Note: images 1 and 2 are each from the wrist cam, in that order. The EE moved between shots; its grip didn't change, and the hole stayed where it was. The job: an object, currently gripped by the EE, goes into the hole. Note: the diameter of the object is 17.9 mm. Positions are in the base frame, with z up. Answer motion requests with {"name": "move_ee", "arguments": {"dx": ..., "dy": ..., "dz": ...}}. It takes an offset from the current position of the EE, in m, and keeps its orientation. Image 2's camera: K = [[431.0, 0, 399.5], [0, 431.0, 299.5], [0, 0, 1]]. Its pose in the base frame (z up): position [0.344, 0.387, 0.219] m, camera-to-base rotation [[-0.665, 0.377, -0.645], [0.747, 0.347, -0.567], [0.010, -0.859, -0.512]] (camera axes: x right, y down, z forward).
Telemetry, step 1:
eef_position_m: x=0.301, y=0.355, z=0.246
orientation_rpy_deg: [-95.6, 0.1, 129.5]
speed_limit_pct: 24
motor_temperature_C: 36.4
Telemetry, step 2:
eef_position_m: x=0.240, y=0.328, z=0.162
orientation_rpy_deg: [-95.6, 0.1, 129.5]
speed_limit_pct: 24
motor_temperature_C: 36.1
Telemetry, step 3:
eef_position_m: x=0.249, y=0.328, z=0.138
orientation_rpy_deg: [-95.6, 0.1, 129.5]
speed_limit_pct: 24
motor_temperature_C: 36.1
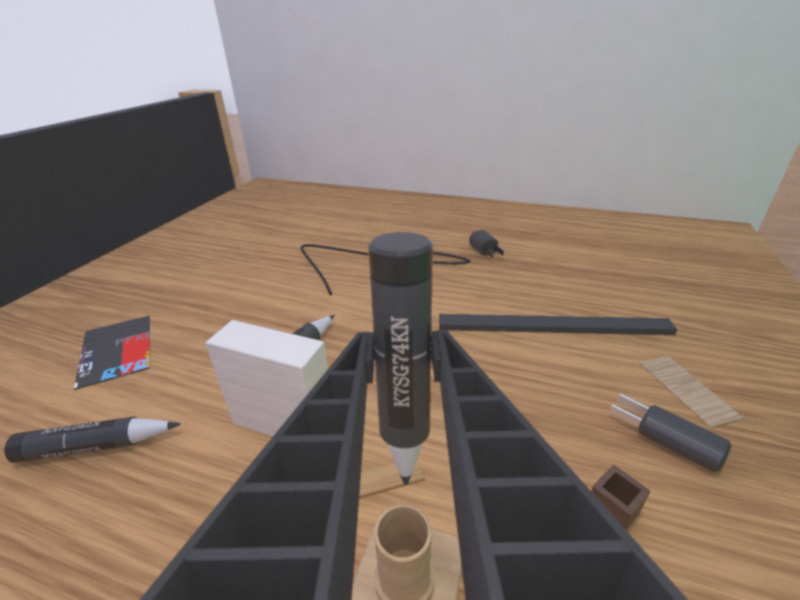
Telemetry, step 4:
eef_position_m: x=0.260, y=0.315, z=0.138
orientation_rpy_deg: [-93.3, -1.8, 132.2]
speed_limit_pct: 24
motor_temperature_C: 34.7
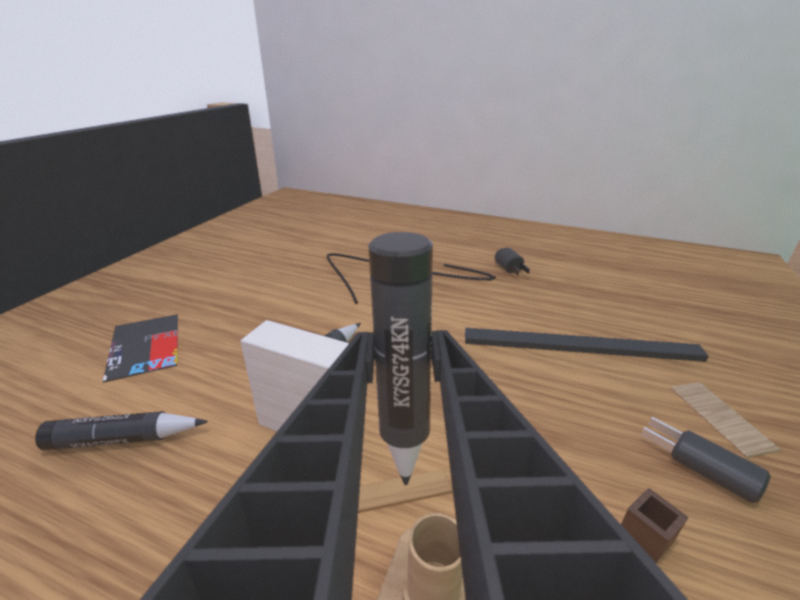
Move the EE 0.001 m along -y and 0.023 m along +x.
{"name": "move_ee", "arguments": {"dx": 0.023, "dy": -0.001, "dz": 0.000}}
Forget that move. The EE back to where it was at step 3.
{"name": "move_ee", "arguments": {"dx": -0.011, "dy": 0.013, "dz": 0.000}}
